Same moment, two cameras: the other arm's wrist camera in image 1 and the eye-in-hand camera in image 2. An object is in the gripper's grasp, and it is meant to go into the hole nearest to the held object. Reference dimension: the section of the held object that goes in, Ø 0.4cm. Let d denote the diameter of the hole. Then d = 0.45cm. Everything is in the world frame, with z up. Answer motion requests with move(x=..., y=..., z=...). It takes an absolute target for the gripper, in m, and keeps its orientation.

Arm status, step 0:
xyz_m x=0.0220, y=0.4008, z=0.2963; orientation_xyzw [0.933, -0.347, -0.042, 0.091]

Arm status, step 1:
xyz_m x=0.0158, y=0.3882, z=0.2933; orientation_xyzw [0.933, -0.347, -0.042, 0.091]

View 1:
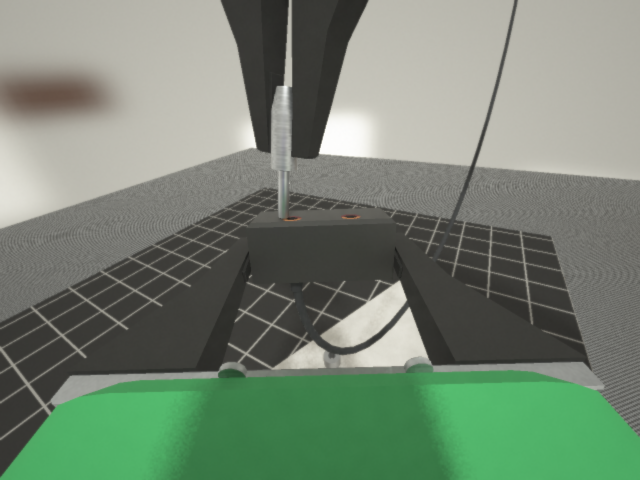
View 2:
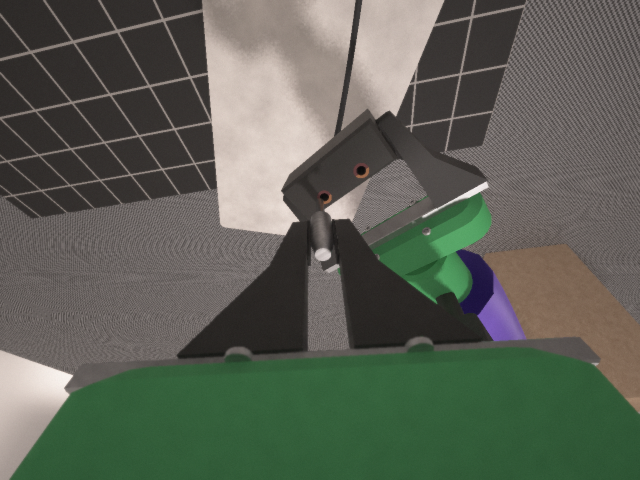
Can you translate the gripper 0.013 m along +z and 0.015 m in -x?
move(x=0.0008, y=0.3882, z=0.3063)
